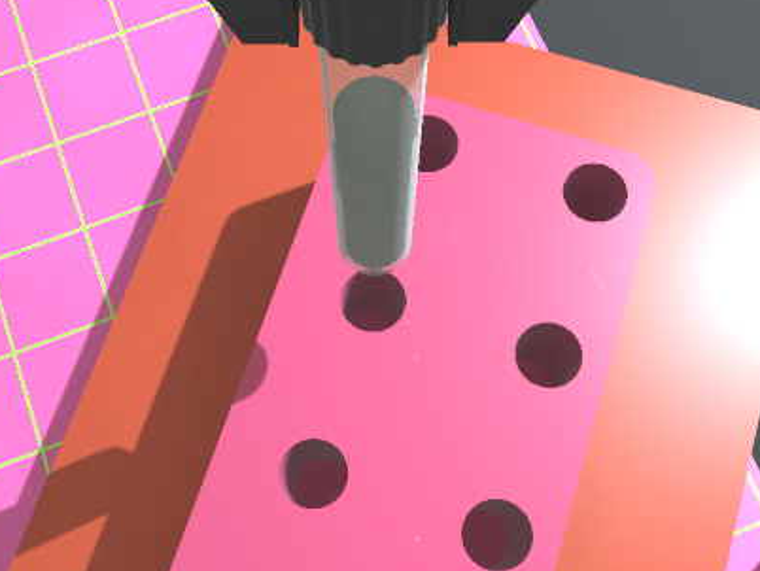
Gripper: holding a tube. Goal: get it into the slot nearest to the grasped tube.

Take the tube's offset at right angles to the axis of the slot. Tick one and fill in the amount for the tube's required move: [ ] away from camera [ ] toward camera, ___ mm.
Toward camera, 0.7 mm

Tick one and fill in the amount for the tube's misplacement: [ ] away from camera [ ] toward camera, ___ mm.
Away from camera, 0.7 mm

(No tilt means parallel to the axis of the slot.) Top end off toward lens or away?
away

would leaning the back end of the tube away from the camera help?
no
